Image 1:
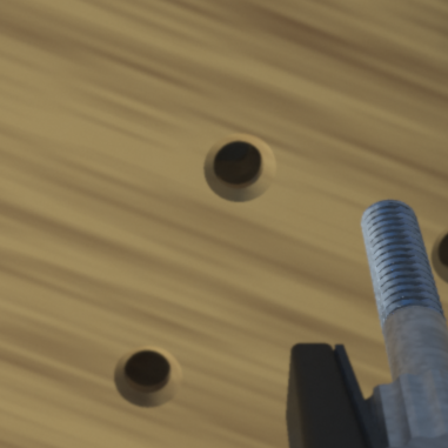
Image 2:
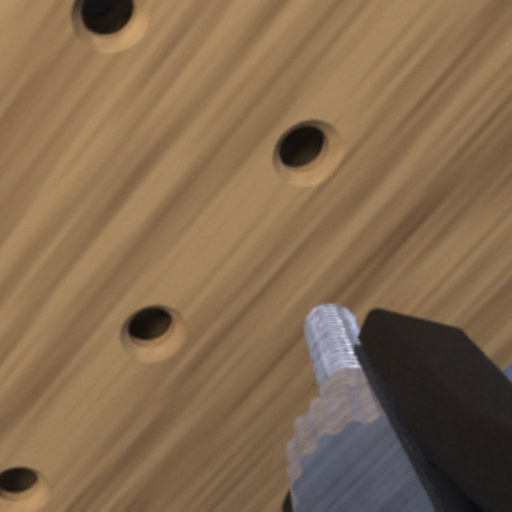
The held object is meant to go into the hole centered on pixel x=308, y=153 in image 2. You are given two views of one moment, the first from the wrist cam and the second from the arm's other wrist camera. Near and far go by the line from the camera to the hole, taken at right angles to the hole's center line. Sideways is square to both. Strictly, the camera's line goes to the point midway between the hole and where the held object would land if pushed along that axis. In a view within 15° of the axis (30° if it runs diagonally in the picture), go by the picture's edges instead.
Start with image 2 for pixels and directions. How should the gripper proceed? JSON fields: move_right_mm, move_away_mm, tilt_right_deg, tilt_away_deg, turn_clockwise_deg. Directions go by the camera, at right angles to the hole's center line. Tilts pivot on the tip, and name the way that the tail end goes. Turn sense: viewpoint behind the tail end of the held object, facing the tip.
{"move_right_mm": 14.7, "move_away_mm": -11.1, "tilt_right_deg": 6, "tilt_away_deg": 19, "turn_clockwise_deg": 0}
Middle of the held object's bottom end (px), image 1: (388, 219)
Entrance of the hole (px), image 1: (239, 168)
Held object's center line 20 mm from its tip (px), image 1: (412, 321)
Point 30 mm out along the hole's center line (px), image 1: (268, 233)
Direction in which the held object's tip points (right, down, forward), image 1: [0.14, -0.50, 0.85]
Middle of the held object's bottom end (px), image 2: (330, 326)
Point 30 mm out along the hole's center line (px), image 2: (389, 239)
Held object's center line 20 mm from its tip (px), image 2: (351, 390)
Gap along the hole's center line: 2.49 cm
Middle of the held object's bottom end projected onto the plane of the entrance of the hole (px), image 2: (274, 245)
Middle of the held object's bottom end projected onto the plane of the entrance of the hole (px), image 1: (345, 166)

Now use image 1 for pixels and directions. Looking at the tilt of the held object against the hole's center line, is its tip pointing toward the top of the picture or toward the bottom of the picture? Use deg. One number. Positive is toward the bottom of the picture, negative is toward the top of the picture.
-19

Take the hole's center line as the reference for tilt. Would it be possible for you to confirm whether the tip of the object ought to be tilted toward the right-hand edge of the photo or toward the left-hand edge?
It ought to be tilted toward the left-hand edge.

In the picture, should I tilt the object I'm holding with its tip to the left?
Yes
